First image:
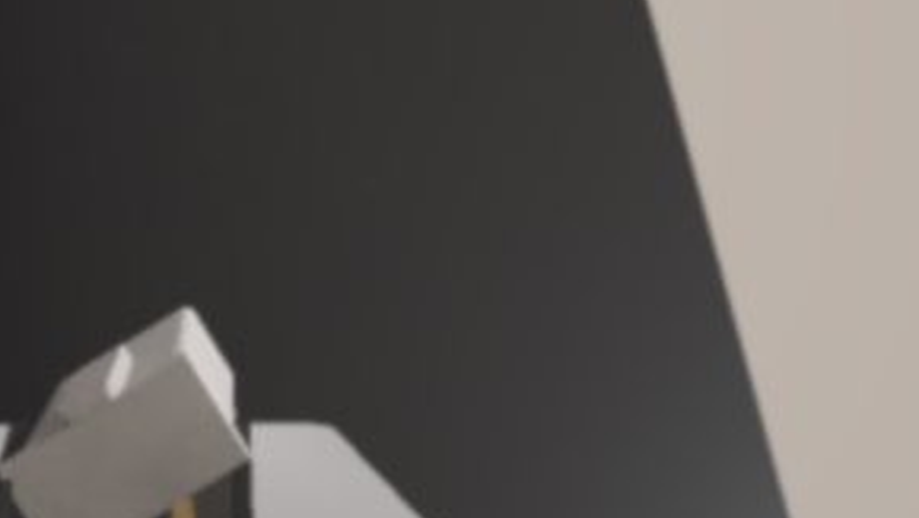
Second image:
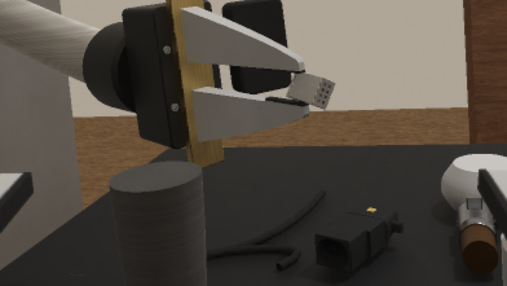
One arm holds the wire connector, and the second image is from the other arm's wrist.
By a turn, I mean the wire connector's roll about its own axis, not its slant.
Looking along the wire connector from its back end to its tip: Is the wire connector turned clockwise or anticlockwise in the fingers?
Anticlockwise
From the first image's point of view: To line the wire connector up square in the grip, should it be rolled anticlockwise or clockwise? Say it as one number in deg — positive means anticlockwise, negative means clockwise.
-31.3
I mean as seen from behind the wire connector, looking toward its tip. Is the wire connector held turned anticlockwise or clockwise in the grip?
Anticlockwise
